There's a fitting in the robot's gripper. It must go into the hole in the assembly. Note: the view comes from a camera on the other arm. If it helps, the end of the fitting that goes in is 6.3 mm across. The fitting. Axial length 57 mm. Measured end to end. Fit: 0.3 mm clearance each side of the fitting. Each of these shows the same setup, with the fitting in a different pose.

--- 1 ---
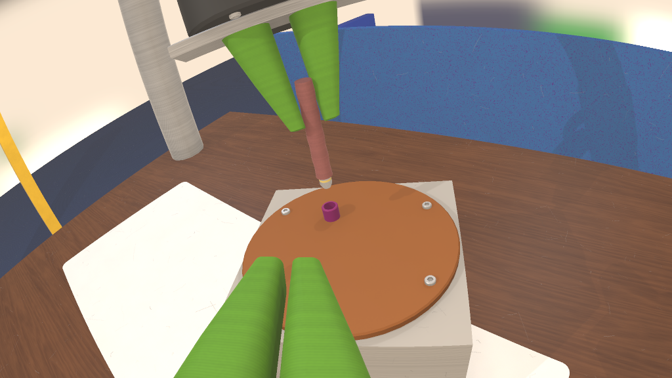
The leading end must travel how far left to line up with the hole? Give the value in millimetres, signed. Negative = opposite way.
0.9

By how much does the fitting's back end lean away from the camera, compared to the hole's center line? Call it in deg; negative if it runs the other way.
0

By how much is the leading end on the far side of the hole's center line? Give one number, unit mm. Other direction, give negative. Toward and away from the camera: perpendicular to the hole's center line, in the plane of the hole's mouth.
-10.3

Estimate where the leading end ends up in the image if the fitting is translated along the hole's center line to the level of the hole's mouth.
(333, 216)

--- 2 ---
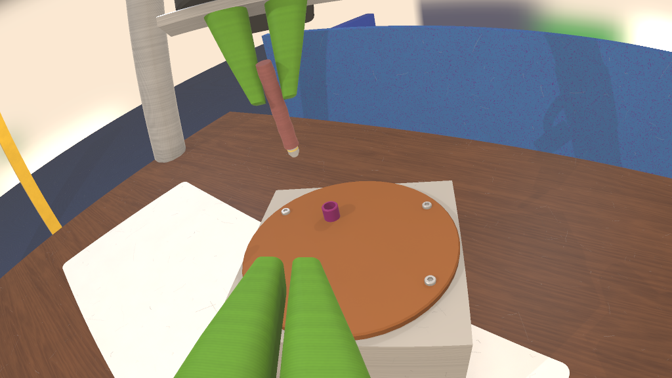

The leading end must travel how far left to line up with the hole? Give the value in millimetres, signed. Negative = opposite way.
-12.0

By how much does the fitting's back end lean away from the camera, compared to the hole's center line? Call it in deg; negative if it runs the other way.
-6

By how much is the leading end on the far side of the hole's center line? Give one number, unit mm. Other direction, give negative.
16.9

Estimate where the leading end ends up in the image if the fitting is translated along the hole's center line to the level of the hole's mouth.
(305, 194)

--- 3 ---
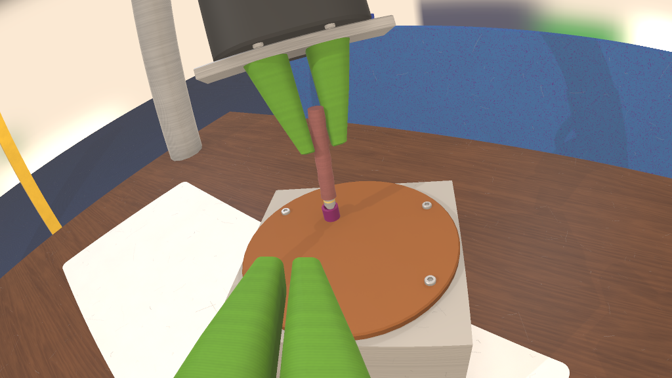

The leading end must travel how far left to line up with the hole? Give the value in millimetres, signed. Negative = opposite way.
0.3

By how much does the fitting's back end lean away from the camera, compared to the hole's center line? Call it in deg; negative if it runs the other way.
4

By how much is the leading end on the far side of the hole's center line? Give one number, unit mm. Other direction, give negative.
-3.5

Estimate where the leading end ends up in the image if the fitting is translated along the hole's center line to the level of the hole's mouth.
(330, 209)

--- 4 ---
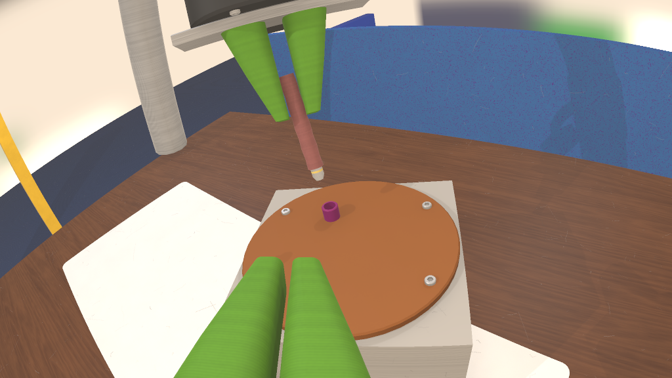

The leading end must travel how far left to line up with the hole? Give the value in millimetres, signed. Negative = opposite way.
-1.9

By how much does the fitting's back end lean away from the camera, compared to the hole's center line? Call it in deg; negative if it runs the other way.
16

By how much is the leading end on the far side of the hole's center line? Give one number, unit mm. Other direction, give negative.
-1.8

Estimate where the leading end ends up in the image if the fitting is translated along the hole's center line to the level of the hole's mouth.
(326, 208)
